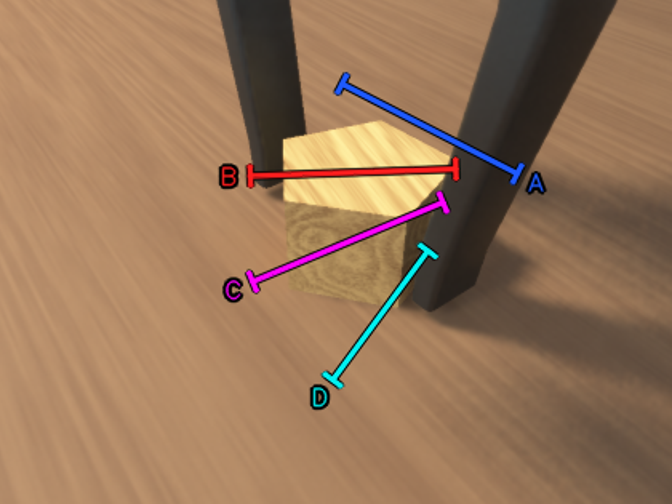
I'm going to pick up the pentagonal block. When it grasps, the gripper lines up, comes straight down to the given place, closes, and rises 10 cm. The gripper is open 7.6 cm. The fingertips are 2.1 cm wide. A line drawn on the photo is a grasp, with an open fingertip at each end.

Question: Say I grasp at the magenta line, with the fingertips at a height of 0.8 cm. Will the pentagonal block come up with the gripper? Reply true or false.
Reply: true
